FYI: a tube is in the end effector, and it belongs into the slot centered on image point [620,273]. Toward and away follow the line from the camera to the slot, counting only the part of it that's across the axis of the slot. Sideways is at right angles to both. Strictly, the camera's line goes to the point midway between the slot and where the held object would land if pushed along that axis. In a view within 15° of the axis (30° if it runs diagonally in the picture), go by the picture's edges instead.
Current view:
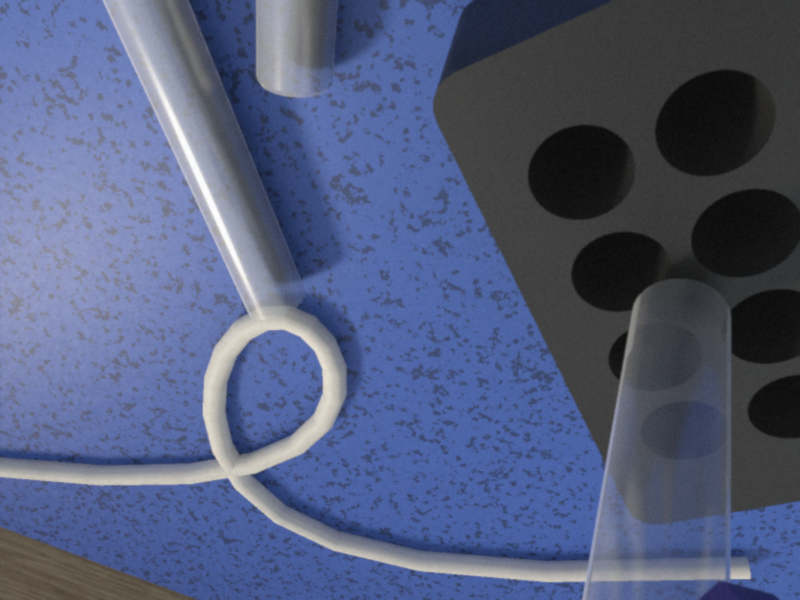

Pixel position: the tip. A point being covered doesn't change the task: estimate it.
(680, 313)
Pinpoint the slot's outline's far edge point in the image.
(629, 310)
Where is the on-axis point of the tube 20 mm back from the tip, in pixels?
(672, 406)
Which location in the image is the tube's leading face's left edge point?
(638, 316)
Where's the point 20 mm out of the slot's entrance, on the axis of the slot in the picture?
(635, 362)
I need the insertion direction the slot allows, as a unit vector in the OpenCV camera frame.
[0.15, -0.59, 0.80]
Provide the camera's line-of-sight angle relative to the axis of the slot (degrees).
34
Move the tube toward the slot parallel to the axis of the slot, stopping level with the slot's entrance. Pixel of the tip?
(678, 303)
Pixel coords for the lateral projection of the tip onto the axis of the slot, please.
(622, 282)
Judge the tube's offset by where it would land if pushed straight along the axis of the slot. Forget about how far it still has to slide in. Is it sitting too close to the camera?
No
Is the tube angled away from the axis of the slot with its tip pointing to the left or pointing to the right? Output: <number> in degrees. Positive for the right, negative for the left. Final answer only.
11
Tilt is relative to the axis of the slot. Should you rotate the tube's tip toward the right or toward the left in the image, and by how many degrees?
Toward the left, 11°
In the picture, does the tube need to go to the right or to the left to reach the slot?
It needs to go to the left.
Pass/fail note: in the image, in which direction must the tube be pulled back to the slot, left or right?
Left
